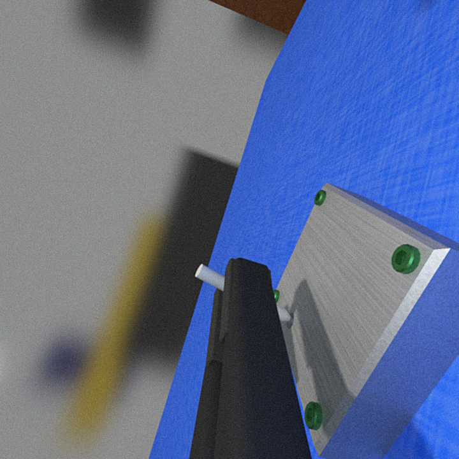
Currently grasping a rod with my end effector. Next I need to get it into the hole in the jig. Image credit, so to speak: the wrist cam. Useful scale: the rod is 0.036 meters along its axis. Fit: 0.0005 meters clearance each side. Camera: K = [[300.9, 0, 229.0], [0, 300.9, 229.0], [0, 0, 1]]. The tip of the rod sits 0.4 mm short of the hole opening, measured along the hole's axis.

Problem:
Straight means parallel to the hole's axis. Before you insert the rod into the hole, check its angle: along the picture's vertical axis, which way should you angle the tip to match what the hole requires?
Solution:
Up
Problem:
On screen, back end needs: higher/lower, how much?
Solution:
Lower, 10°
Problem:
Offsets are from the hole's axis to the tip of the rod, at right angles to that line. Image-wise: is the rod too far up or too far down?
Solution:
Too far up
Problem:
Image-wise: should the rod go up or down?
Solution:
Down
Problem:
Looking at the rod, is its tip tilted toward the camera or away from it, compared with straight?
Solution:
away
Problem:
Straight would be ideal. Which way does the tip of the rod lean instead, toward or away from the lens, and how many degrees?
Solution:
Away from the lens, 9°
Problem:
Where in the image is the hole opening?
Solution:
(290, 320)
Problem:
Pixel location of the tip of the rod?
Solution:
(288, 318)
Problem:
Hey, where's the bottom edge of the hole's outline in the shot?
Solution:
(288, 328)
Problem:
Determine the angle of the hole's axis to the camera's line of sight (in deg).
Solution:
67
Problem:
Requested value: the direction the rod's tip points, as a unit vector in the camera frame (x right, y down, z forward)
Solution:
[0.84, 0.49, 0.24]
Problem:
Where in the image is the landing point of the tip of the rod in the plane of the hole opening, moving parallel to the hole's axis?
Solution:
(289, 318)
